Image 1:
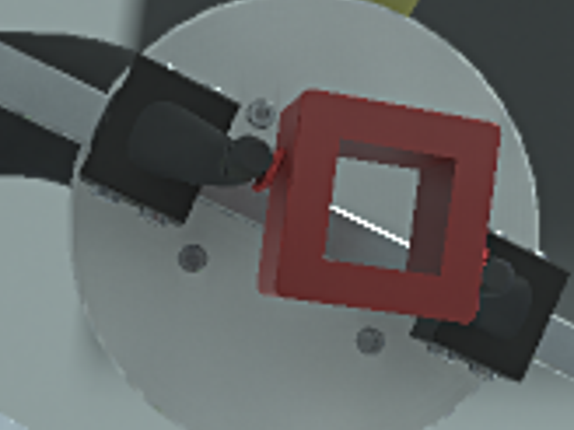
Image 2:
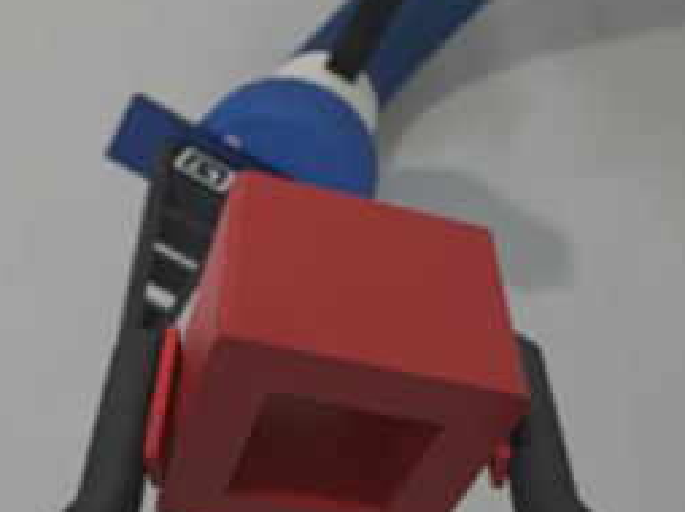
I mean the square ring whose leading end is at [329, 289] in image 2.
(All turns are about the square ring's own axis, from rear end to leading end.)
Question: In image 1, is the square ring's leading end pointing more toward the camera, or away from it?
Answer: toward
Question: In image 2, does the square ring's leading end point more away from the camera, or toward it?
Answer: away
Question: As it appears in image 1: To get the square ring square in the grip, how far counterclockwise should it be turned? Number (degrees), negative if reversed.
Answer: -17
